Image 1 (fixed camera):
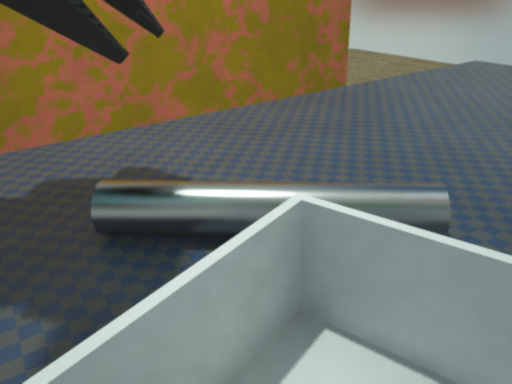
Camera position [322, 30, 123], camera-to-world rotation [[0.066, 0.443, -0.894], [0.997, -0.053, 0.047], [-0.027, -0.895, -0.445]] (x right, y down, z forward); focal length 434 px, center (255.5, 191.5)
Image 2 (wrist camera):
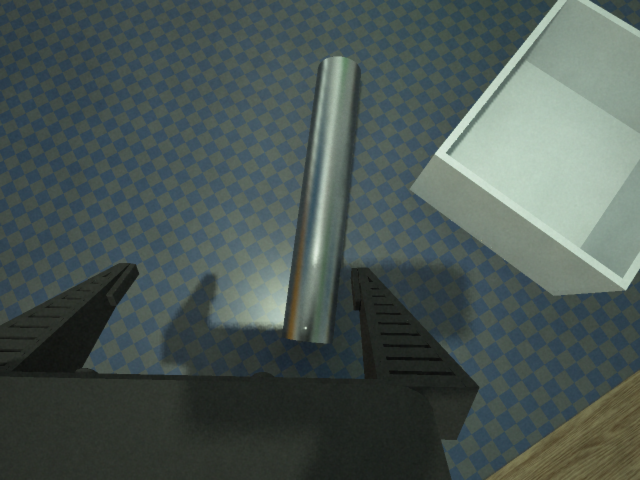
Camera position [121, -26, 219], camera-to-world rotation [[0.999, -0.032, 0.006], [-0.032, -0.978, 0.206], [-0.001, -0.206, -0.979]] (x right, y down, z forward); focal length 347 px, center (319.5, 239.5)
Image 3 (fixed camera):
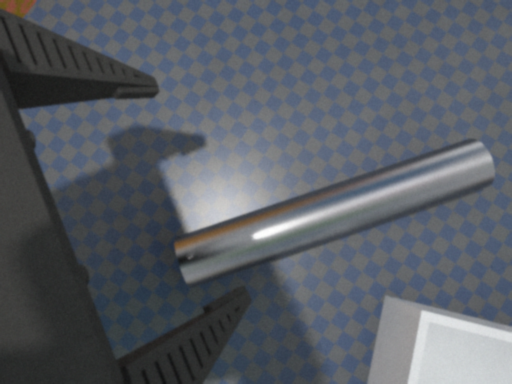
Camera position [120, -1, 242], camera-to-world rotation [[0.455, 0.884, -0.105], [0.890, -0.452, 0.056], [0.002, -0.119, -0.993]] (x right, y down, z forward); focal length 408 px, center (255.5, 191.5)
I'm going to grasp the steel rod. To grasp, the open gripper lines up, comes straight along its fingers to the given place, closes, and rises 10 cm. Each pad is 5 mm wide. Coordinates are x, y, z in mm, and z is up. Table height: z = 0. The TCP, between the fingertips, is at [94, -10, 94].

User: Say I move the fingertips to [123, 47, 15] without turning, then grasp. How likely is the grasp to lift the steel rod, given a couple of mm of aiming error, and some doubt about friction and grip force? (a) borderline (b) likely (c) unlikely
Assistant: a

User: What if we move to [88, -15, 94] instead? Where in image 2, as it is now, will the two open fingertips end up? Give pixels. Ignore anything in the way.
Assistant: [120, 281] and [334, 285]

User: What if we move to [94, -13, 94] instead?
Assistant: [137, 275] and [351, 280]

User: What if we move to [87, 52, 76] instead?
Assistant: [154, 136] and [325, 139]

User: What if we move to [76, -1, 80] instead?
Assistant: [115, 250] and [303, 254]
